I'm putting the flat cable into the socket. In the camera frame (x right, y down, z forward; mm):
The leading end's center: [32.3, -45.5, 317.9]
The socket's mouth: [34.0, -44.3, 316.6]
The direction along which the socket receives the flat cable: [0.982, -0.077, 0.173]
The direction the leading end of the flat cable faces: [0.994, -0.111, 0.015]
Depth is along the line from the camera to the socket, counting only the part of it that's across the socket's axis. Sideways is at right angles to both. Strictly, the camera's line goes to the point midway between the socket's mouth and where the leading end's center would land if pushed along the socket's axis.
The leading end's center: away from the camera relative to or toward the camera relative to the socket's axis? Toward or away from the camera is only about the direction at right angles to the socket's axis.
Away
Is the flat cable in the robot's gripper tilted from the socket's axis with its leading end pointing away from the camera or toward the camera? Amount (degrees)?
9° toward
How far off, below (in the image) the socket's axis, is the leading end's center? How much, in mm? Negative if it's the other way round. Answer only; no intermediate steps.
-1.1
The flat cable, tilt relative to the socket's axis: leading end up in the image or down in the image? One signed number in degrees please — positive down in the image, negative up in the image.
-3
